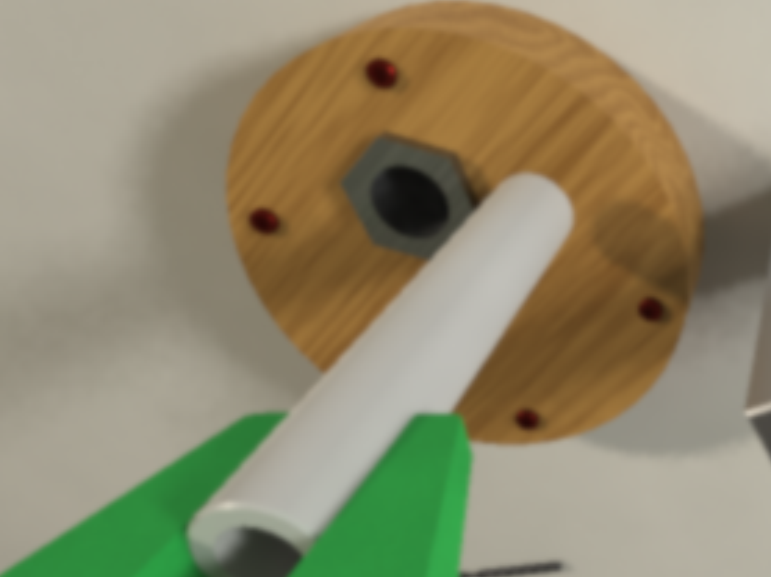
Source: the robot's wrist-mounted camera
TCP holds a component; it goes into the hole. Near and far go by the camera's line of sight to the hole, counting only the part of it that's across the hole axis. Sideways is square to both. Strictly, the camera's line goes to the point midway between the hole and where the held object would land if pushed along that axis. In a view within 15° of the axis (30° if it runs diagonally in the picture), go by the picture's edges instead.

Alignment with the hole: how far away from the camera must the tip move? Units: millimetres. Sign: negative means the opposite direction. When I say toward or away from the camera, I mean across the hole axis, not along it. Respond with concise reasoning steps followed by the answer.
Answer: Tip at (533, 211), hole at (410, 202)
Gap along the axis ≈ 8.3 mm
Pushed straight in, it lands at (545, 195)
Its miss has a component of 92.6 px towards the camera
Scale that way ≈ 4.31 px/mm
Offset = 92.6 / 4.31 = 21.5 mm
Answer: +21.5

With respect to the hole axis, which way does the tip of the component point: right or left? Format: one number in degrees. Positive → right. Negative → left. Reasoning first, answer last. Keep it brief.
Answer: Tip at (533, 211)
50 mm back along its center line: (434, 339)
If it were straight, that would be at (436, 342)
The difference has a component of 3.9 px left
At about 7.25 px/mm, that's 3.9 / 7.25 = 0.5 mm
Its tail end leans asin(0.5 / 50) = 1° that way, so its tip points right
Answer: +1

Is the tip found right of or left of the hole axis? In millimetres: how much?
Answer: 17.5 mm right

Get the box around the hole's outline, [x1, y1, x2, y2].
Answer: [370, 165, 449, 238]

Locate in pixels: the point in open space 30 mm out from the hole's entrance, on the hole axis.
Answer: (341, 267)
